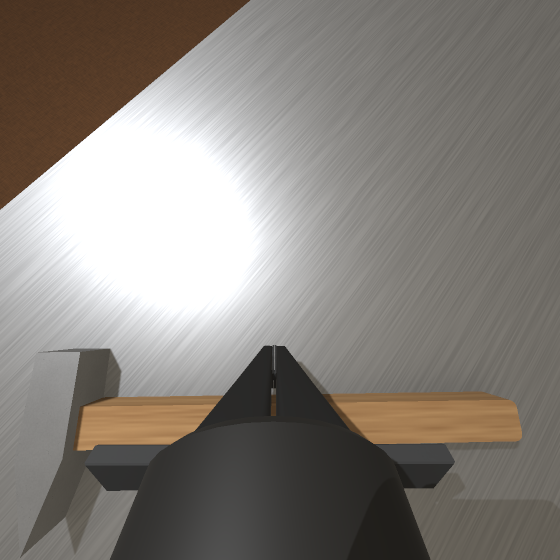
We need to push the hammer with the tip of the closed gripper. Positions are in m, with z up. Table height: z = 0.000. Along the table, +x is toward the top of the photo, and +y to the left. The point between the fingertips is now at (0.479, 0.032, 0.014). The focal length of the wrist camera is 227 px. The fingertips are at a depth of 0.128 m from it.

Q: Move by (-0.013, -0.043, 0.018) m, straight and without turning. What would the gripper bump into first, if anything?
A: Nothing

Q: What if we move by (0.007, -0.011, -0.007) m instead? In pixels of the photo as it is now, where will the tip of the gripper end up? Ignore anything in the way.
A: (293, 338)

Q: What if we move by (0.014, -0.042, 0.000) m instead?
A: (347, 326)

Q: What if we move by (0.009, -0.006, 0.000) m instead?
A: (284, 335)

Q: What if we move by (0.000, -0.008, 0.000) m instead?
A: (289, 352)

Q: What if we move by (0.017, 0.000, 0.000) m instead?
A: (274, 322)
